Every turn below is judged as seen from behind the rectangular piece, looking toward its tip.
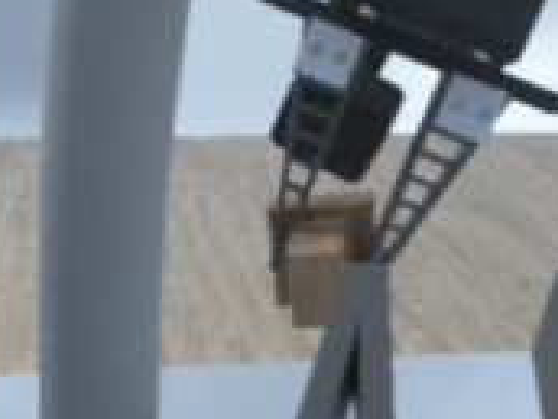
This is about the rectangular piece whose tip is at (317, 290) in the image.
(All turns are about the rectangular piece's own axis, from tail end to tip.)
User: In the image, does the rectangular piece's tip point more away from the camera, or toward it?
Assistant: toward
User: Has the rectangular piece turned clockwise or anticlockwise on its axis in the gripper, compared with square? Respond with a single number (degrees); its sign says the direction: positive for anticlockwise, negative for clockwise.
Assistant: -27.1
